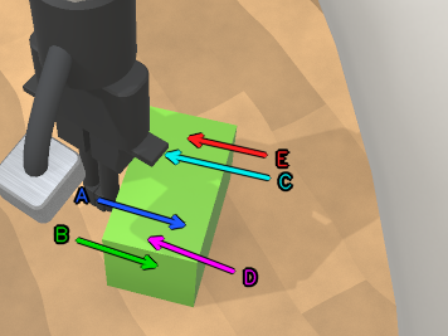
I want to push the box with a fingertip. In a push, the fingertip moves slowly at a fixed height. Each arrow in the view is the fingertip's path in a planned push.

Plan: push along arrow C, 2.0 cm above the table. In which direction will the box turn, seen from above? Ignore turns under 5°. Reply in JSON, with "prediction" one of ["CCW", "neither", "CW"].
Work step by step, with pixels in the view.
The push goes from (268, 178) to (167, 155).
In the view, it goes mostly left.
The center of mass is at (171, 206). Projected to the push's height, it's at (171, 216).
The push's line passes above the center of mass.
Pushing left, above the center of mass, turns it counterclockwise.
Answer: {"prediction": "CCW"}
